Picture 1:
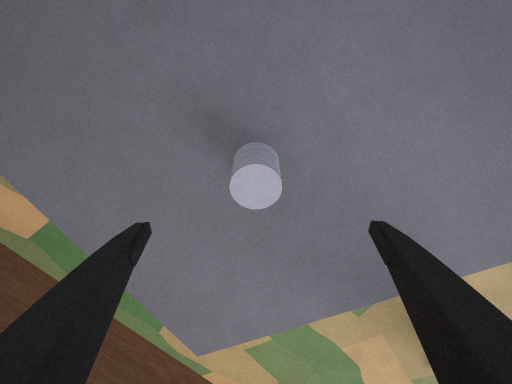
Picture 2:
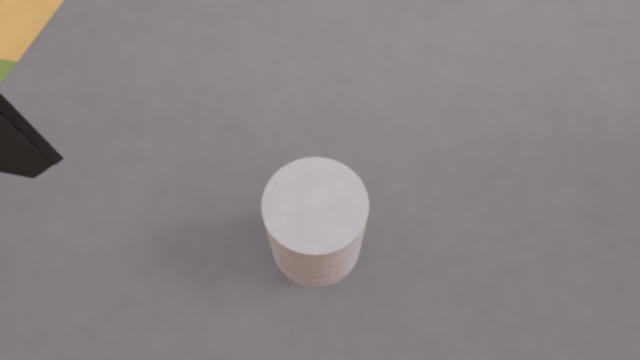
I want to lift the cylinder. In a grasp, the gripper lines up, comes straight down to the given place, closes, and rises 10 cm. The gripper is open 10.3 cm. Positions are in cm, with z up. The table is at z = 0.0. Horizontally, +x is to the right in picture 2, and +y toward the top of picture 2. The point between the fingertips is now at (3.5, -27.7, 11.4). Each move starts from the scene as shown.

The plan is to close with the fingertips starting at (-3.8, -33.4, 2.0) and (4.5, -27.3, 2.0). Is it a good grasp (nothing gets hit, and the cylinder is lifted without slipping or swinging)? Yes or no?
No

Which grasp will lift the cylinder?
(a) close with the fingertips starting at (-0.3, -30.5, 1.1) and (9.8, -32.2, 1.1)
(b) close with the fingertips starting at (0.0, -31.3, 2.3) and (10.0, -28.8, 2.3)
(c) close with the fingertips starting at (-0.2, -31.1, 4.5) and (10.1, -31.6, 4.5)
(b)

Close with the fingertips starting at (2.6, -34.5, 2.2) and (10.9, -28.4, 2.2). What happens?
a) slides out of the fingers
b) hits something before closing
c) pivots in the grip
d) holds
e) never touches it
e

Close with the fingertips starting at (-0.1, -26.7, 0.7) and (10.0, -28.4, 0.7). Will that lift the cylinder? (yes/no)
no

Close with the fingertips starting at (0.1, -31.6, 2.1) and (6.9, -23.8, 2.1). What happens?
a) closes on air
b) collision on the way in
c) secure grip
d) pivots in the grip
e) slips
e

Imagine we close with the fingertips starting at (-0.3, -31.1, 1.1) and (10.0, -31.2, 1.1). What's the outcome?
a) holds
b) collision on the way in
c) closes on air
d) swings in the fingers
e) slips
e

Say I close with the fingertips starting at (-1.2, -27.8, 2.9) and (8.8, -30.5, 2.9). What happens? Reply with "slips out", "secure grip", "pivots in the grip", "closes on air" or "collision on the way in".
secure grip

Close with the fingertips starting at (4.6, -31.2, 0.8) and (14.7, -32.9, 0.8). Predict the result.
A finger hits the cylinder on the way in.

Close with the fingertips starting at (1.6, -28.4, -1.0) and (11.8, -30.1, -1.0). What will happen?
A finger hits the table on the way in.
